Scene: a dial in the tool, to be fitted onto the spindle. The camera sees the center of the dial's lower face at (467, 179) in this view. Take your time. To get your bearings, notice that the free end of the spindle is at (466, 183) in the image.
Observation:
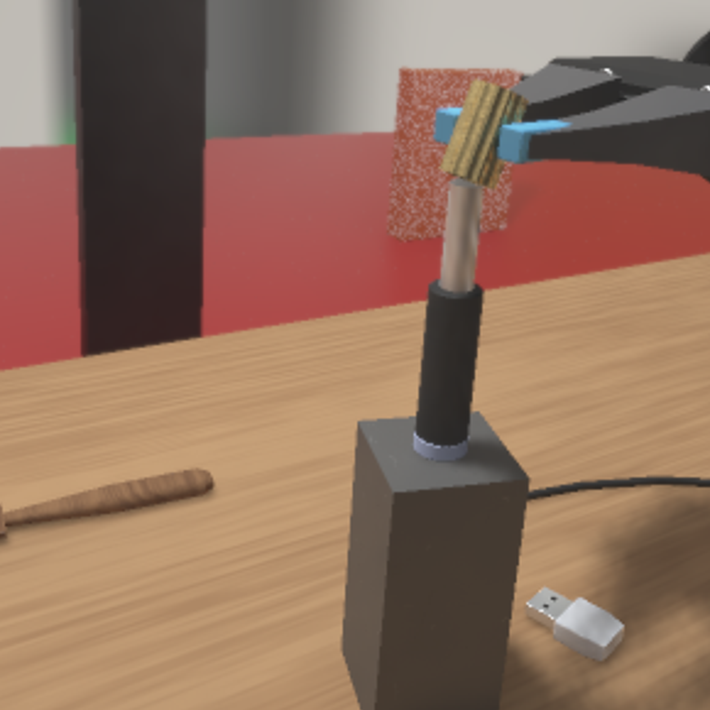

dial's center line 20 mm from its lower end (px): (497, 101)

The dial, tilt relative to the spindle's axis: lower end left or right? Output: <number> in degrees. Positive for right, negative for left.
-15

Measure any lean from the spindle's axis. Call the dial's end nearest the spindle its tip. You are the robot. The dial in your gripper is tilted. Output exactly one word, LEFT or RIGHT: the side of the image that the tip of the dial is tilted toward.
LEFT
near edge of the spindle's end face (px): (466, 187)
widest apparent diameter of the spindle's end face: 35 px
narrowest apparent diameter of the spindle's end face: 8 px
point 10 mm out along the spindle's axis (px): (471, 143)

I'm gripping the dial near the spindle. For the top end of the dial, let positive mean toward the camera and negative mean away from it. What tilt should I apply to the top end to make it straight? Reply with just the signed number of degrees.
16

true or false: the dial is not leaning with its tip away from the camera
true
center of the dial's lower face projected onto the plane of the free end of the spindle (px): (466, 191)
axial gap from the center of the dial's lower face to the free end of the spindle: 2.8 mm
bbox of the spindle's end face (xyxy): [449, 179, 484, 187]

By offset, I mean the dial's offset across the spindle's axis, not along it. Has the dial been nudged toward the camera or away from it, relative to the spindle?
Toward it

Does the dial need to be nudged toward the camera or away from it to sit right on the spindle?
Away from it
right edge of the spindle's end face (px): (484, 185)
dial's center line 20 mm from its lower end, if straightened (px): (475, 96)
